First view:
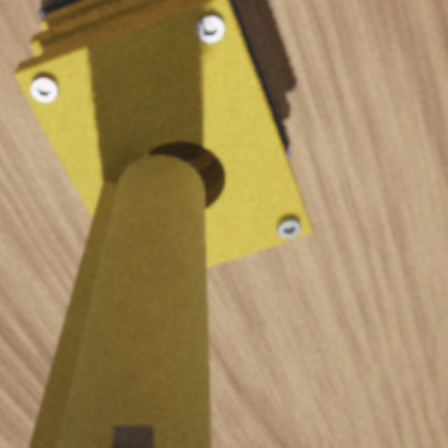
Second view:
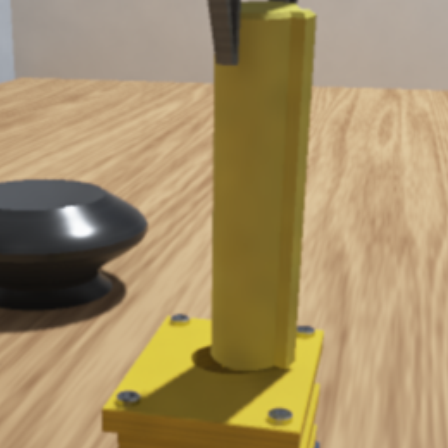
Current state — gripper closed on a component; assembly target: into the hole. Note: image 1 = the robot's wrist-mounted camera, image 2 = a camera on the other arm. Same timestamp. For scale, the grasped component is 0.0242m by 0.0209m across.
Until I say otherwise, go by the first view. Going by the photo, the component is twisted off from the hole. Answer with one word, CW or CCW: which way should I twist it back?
CCW
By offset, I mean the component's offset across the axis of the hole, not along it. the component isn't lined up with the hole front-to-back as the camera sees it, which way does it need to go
forward, toward the camera
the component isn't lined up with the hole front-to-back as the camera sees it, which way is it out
back, away from the camera
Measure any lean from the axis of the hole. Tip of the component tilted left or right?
Right
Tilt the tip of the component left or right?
Left
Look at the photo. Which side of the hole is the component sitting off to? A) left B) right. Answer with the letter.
A
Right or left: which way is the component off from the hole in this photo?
It's off to the left.
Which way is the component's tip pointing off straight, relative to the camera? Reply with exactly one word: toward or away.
away
